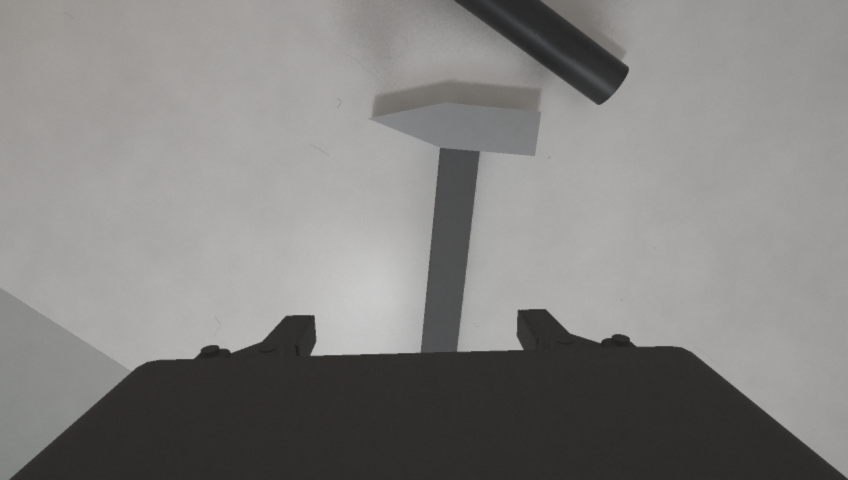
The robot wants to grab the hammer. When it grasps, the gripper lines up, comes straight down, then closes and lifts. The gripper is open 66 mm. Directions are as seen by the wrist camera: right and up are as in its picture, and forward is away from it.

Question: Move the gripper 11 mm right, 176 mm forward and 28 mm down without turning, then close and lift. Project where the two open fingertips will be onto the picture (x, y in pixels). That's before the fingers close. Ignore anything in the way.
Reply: (389, 320) and (483, 318)

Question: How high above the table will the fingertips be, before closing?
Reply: 11 mm

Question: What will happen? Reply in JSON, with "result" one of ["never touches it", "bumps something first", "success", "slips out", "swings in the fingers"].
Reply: {"result": "swings in the fingers"}
